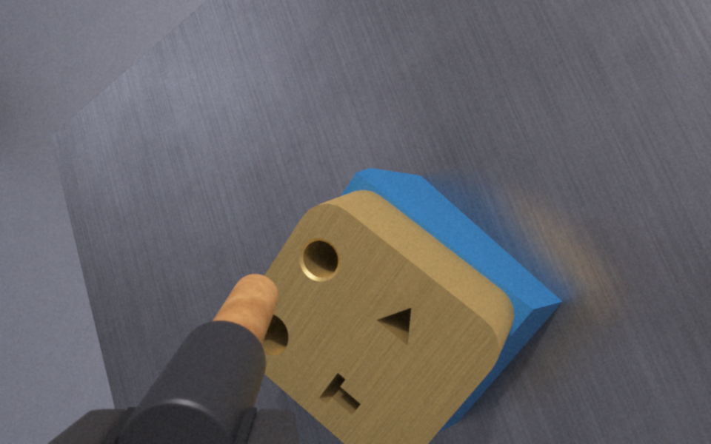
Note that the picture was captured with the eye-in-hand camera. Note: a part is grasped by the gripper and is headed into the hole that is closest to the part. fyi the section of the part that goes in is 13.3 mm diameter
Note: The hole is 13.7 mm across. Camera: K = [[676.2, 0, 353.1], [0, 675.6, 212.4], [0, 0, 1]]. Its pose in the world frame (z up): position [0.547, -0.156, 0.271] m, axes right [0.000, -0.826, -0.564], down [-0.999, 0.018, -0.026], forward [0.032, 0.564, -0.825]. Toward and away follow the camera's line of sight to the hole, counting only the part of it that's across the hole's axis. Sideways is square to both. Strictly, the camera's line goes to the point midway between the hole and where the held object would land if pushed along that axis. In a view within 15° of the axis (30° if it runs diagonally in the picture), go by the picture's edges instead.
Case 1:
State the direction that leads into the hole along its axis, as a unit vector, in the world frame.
[0.19, 0.23, -0.96]
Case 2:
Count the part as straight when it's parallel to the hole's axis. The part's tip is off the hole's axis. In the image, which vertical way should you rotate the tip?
Down
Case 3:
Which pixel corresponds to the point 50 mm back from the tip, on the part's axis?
[224, 358]
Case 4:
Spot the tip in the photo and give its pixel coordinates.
[256, 294]
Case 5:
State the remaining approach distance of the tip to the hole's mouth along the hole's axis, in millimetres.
46 mm
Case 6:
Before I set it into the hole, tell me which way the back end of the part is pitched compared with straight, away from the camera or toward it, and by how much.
Toward the camera by 18.0°
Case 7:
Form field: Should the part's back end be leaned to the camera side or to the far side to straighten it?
The back end should be leaned 18.0° to the far side.
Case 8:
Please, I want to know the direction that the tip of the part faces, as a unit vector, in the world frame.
[0.19, 0.55, -0.81]
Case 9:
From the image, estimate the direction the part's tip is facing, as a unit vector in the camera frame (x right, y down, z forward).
[0.00, -0.16, 0.99]
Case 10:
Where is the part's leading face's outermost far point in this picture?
[242, 303]
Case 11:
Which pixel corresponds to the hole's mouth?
[319, 259]
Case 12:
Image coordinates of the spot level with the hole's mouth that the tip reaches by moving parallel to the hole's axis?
[319, 259]
